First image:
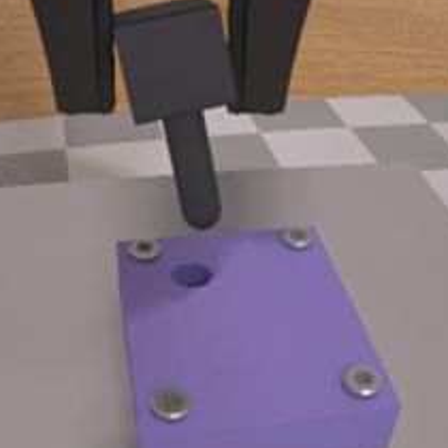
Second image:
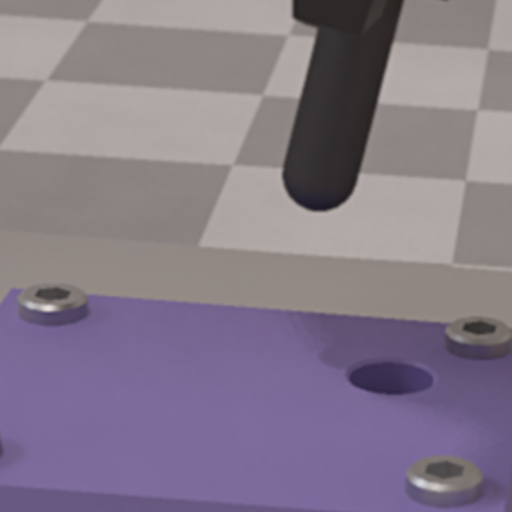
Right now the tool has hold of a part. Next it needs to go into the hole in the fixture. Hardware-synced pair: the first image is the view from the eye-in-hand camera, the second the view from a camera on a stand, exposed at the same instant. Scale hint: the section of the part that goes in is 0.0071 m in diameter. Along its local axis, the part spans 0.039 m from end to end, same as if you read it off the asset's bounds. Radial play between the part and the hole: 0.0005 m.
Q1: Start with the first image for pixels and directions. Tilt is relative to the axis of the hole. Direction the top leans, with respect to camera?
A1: Away from the camera.

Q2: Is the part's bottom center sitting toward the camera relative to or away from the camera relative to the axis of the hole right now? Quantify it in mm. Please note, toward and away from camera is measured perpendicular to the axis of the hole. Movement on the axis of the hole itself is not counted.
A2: toward, 7.8 mm

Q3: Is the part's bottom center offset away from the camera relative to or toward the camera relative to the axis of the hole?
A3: toward

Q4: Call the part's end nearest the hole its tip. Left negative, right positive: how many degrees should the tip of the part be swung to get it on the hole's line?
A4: -11.9°

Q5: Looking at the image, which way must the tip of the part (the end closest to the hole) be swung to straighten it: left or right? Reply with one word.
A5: left

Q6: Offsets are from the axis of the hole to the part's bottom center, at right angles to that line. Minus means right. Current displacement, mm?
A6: -2.2 mm

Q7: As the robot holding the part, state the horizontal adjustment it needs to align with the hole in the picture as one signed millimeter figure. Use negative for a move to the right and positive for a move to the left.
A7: +2.2 mm

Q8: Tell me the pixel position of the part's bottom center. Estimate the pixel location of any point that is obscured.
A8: (205,227)

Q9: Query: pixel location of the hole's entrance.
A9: (192,273)

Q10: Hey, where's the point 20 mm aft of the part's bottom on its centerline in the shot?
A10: (183,119)

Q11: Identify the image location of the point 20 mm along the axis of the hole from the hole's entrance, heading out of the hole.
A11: (194,187)

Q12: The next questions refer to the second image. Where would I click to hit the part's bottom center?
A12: (310,209)

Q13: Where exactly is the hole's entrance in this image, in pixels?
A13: (391,375)

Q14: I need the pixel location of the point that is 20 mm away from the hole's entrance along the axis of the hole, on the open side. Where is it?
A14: (400,178)

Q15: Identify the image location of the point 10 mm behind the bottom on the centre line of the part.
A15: (337,106)

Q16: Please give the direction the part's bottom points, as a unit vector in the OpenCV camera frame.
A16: [-0.27, 0.95, 0.16]

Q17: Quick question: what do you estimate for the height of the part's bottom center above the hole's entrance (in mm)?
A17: 16.5 mm

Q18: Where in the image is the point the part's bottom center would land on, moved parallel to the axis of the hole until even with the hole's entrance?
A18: (305,372)

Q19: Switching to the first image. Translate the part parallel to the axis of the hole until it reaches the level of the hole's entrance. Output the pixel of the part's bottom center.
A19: (202,299)
